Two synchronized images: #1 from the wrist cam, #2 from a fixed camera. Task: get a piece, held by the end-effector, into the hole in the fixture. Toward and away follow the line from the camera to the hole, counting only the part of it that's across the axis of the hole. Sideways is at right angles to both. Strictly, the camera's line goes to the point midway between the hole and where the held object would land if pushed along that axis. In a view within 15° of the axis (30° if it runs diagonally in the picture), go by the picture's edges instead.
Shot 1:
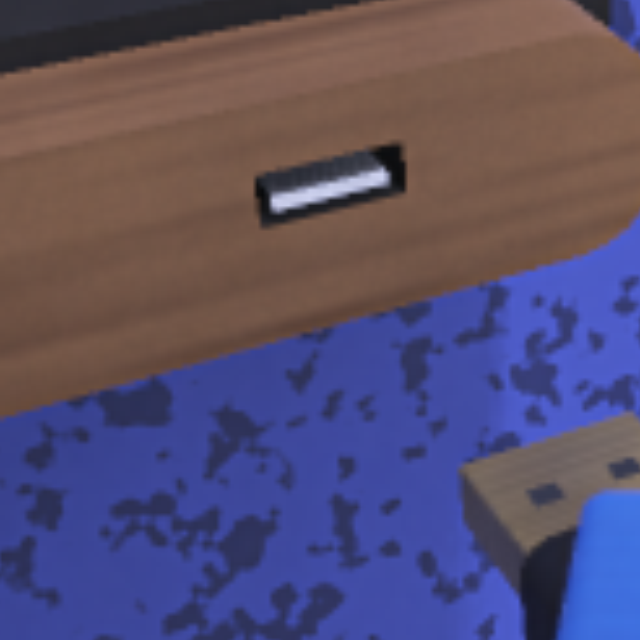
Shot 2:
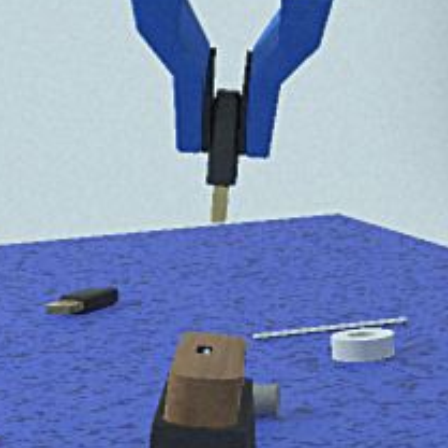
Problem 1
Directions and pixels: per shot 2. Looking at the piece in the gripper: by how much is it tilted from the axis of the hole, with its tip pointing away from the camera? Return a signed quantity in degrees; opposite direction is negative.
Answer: 0
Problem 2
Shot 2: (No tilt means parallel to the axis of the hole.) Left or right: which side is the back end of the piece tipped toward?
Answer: Left
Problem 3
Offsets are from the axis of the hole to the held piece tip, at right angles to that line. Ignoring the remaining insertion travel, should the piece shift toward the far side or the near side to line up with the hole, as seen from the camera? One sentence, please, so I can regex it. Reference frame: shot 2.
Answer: It should shift toward the far side.
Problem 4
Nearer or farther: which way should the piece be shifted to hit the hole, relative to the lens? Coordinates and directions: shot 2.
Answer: Farther
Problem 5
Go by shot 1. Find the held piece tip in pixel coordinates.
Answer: (548, 465)
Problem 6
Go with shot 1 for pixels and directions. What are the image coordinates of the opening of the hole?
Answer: (332, 184)
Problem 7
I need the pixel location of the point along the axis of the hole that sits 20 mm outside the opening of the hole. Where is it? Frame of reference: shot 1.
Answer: (427, 298)
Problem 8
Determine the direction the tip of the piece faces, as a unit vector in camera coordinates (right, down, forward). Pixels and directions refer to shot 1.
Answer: [-0.52, -0.39, 0.76]
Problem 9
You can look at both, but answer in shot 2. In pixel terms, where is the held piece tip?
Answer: (218, 220)
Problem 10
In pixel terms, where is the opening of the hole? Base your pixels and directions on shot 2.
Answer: (204, 349)
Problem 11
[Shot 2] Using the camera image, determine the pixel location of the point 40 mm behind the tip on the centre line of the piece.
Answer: (228, 97)
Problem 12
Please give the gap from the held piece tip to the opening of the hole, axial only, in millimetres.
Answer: 43 mm
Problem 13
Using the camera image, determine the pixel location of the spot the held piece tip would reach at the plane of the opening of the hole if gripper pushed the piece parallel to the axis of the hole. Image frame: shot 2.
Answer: (203, 350)
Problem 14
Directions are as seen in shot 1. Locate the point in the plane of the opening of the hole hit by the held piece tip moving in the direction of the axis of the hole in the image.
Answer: (319, 186)
